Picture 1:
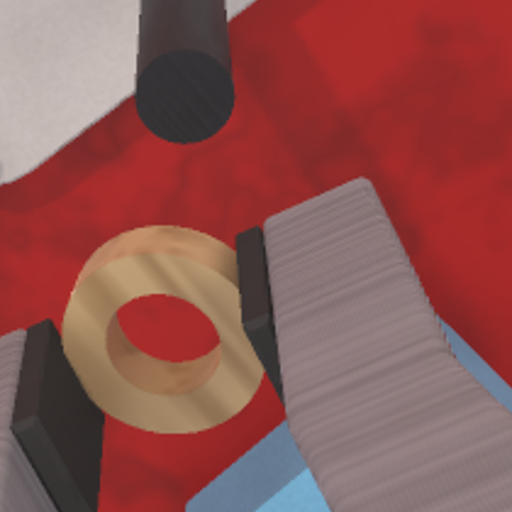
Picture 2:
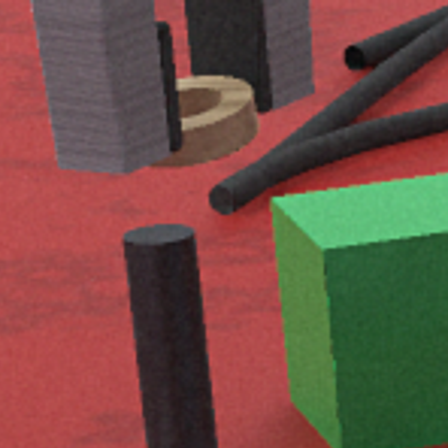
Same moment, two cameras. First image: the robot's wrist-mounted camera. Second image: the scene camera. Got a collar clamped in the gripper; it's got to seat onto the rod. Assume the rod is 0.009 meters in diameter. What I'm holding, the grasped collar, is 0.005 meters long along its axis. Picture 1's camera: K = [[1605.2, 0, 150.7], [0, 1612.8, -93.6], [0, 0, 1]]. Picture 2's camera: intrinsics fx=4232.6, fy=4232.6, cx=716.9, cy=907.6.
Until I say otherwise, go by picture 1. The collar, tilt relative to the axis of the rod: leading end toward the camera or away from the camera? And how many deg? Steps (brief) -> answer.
Leading end at (171, 313)
10 mm back along its center line: (152, 384)
If it were straight, that would be at (171, 377)
The difference has a component of 8.0 px away from the camera
At about 11.66 px/mm, that's 8.0 / 11.66 = 0.7 mm
Its rear end leans asin(0.7 / 10) = 4° that way, so its leading end points toward the camera
Final answer: Toward, 4°

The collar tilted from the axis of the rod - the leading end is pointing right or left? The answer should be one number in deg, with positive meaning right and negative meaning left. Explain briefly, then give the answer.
Leading end at (171, 313)
10 mm back along its center line: (152, 384)
If it were straight, that would be at (171, 377)
The difference has a component of 19.4 px left
At about 12.97 px/mm, that's 19.4 / 12.97 = 1.5 mm
Its rear end leans asin(1.5 / 10) = 9° that way, so its leading end points right
Final answer: 9

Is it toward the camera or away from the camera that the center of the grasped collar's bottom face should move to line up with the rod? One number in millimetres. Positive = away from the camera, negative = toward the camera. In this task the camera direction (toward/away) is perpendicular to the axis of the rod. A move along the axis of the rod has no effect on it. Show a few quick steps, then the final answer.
Picture 1: leading end at (171, 313), rod at (184, 97)
Picture 2: leading end at (191, 140), rod at (158, 233)
Let g be the gap along the axis, d the offset away from picture 1's camera, and s the offset to the right in picture 1
s ≈ -1.3 mm
In picture 1 it looks 17.7 mm out along the axis: 0.36 g + 0.93 d + 0.01 s = 17.7
In picture 2 it looks 10.6 mm out along the axis: 0.97 g - 0.23 d + 0.12 s = 10.6
Solving: g = 14.3 mm, d = 13.5 mm
Final answer: -13.5

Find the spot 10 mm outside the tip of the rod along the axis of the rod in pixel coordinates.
(185, 140)

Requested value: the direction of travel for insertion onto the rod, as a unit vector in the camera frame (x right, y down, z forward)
[0.01, -0.25, 0.97]

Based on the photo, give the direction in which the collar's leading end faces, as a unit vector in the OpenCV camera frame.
[0.16, -0.31, 0.94]

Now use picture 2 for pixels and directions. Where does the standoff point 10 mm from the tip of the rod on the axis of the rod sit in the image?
(149, 154)

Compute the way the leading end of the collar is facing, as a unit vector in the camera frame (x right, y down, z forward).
[0.13, 0.83, 0.54]

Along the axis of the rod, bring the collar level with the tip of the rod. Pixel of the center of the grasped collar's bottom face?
(204, 256)

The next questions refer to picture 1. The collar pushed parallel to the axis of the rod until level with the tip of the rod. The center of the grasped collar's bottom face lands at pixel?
(171, 235)
